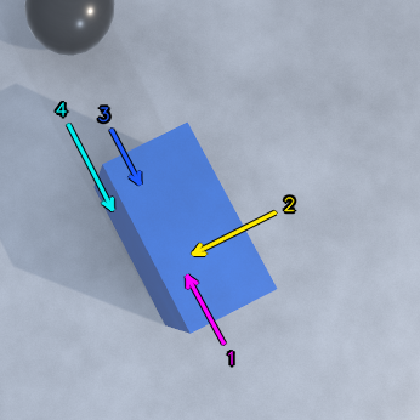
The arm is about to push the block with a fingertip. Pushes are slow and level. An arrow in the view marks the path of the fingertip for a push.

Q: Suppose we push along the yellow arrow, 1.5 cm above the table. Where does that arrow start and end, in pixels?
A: From (274, 212) to (193, 253)

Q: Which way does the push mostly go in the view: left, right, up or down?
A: left

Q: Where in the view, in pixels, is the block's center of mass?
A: (175, 232)

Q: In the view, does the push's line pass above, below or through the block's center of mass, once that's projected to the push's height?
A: Below it

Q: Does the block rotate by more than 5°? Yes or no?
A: Yes
